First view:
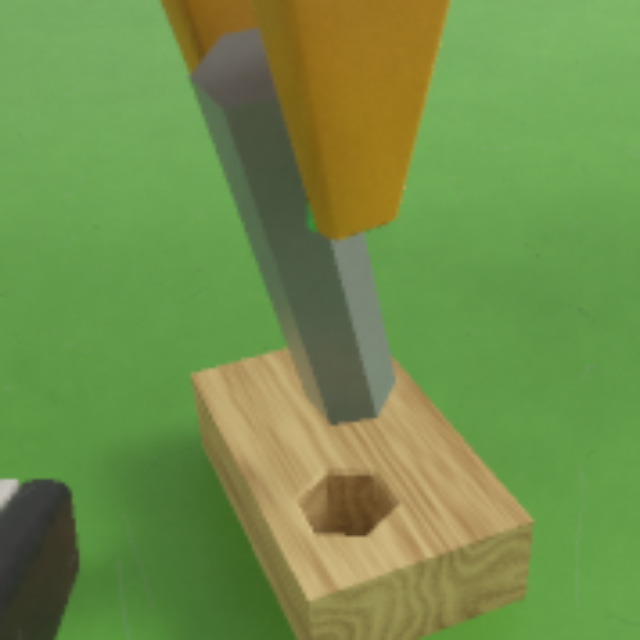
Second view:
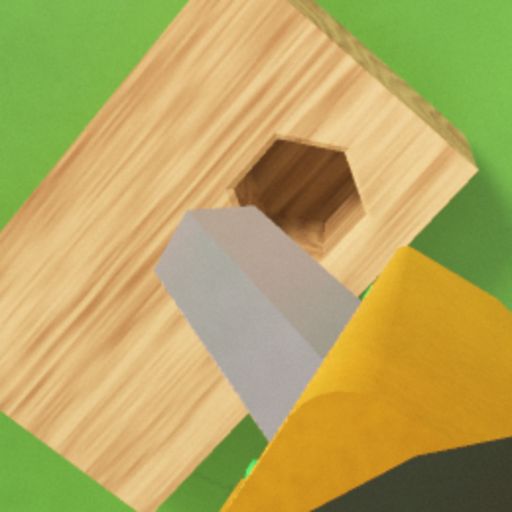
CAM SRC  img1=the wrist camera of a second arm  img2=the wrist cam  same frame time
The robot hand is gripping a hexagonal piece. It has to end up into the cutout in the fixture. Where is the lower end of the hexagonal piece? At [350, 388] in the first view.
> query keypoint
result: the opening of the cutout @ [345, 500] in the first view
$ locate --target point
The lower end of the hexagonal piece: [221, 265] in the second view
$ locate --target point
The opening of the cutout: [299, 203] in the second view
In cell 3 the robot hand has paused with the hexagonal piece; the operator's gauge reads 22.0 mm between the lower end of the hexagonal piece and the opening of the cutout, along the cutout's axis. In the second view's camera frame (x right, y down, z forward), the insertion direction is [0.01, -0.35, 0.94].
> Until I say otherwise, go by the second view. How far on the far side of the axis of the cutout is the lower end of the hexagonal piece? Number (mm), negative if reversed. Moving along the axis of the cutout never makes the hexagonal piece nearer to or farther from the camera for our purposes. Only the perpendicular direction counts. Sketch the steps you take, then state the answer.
The second view: tip at [221, 265], cutout at [299, 203]
The first view: tip at [350, 388], cutout at [345, 500]
Let g be the gap along the axis, d the offset away from the second view's camera, and s the offset to the right in the second view
s ≈ -9.2 mm
In the second view it looks 10.2 mm out along the axis: 0.28 g + 0.96 d + 0.08 s = 10.2
In the first view it looks 23.0 mm out along the axis: 0.73 g + 0.45 d - 0.52 s = 23.0
Solving: g = 21.9 mm, d = 5.0 mm
Answer: 5.0
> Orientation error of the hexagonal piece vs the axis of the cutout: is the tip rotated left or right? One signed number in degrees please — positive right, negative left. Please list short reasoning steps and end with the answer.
Tip at [221, 265]
30 mm back along its center line: [284, 338]
If it were straight, that would be at [194, 349]
The difference has a component of 85.2 px right
At about 8.56 px/mm, that's 85.2 / 8.56 = 10.0 mm
Its rear end leans asin(10.0 / 30) = 19° that way, so its tip points left
Answer: -19
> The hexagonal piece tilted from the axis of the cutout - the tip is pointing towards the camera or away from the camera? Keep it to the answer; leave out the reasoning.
away
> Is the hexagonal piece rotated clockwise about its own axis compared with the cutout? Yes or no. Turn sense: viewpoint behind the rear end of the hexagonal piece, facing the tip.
no
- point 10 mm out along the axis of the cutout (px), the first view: [343, 465]
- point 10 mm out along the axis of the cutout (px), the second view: [297, 222]
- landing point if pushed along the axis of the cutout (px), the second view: [235, 219]
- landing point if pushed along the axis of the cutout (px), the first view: [354, 468]
